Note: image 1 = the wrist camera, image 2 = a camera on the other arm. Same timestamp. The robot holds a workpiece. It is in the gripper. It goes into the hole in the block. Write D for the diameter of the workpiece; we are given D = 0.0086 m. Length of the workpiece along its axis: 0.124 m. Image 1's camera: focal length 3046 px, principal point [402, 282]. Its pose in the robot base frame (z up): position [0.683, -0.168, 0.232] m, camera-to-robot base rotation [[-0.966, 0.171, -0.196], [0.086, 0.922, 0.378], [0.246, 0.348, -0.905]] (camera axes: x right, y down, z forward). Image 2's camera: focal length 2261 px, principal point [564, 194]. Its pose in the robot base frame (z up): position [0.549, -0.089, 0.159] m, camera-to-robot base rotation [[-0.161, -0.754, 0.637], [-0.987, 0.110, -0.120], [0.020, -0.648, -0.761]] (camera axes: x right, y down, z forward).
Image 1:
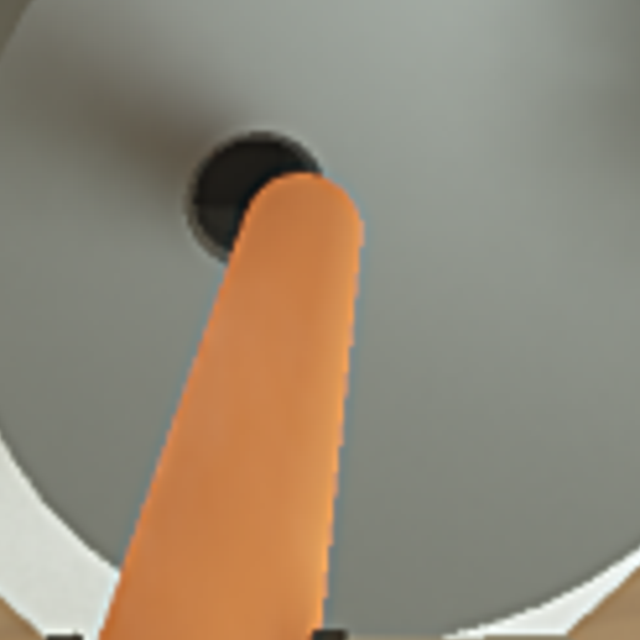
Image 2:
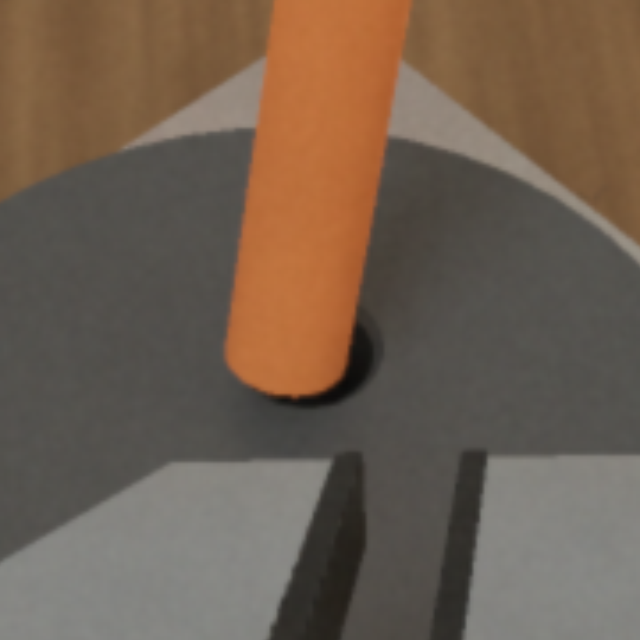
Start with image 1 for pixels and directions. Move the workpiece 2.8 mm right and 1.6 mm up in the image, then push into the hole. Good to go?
Not yet. That move goes the wrong way. Swing the workpiece's tail end 14° right and 11° down in the image, pivoting on its tip. Shift the workpiece 2.8 mm left and 1.6 mm up in the image. Then guide it straight in.
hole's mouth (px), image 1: [256, 200]
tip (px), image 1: [302, 232]
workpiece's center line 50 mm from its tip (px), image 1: [270, 374]
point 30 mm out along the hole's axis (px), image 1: [350, 353]
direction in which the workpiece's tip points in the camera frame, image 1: [0.00, -0.17, 0.98]
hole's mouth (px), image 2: [311, 349]
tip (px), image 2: [285, 356]
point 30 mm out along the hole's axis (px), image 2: [280, 65]
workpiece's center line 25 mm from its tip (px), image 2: [333, 59]
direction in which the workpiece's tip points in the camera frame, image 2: [-0.19, 0.81, 0.55]
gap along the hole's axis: 3.1 mm
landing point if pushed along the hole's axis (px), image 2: [288, 381]
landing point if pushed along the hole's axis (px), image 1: [293, 218]
